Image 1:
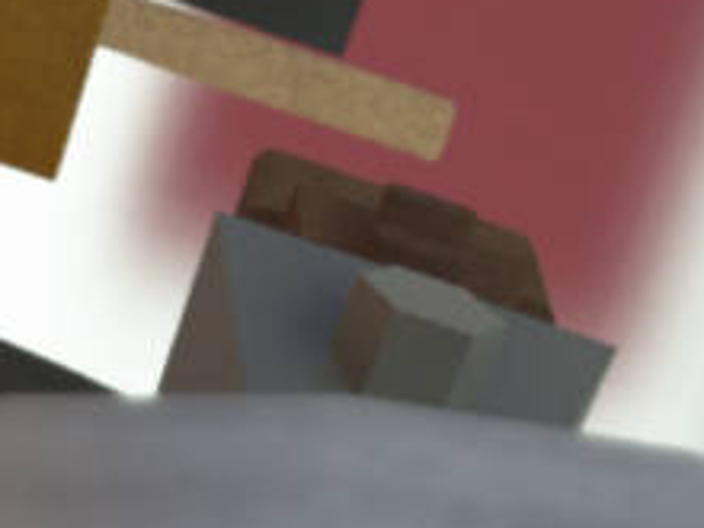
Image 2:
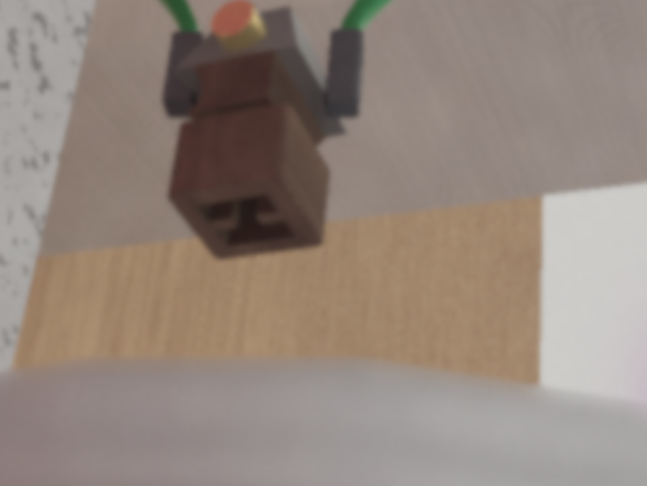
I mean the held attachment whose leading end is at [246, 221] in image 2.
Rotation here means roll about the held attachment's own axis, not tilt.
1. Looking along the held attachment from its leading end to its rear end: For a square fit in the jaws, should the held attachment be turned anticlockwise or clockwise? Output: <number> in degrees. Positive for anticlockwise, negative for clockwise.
-15.7
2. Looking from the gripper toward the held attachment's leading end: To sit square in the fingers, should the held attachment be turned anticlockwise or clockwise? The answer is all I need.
Anticlockwise
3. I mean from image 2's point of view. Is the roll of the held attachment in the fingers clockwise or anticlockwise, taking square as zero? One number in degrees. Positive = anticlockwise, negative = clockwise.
15.7
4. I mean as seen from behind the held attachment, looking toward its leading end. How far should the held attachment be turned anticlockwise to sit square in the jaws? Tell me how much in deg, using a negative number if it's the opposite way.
15.7
